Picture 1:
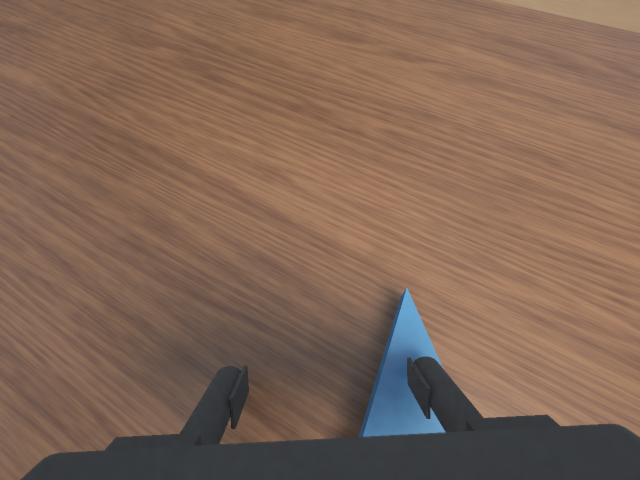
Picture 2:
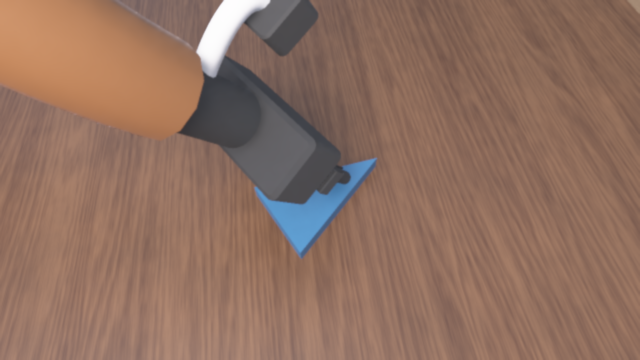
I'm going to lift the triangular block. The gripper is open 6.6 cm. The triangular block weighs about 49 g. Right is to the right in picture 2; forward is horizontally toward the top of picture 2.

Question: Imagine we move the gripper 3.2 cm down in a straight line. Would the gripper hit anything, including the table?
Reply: Yes
